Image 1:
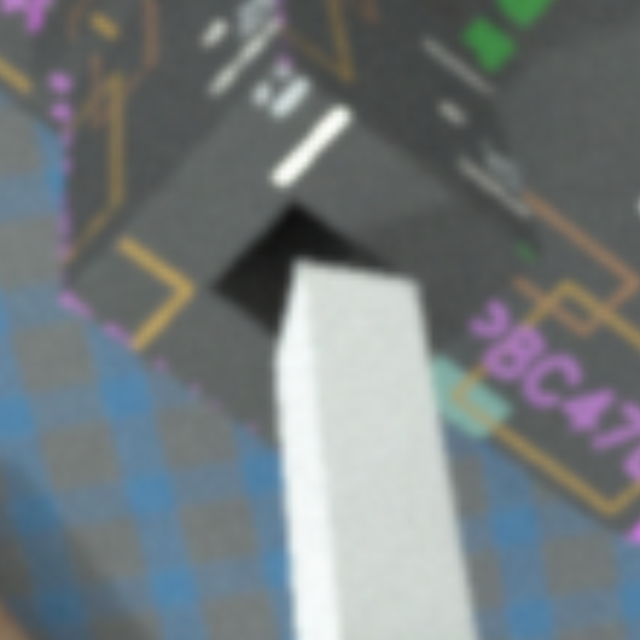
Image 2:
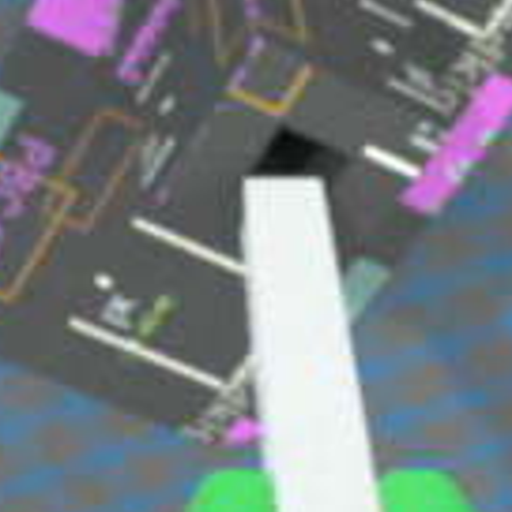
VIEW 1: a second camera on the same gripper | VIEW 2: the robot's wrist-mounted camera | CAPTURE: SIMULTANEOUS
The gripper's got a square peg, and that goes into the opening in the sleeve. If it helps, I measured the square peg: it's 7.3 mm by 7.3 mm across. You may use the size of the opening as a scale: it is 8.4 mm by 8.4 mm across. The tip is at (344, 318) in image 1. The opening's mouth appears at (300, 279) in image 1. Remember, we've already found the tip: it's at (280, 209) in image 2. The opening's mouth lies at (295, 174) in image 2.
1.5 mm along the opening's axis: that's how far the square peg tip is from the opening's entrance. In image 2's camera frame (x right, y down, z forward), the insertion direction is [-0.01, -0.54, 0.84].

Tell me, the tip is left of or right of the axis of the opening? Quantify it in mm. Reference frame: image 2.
2 mm left

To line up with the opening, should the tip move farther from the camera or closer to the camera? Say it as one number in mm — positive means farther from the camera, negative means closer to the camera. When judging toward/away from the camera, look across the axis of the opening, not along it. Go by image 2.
-3

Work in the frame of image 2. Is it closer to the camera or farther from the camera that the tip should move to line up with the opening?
closer

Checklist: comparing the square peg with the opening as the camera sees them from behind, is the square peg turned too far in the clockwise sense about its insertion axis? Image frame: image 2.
No

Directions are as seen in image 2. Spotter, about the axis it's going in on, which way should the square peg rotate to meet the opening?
Clockwise
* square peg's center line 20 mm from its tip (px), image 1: (366, 496)
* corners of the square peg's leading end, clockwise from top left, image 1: (306, 268), (404, 284), (381, 367), (286, 352)
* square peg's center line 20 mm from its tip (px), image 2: (296, 323)
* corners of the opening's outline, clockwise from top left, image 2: (281, 124), (354, 159), (309, 222), (238, 189)
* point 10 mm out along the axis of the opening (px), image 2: (306, 228)
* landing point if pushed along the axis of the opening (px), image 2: (279, 201)
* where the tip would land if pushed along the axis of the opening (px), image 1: (342, 306)
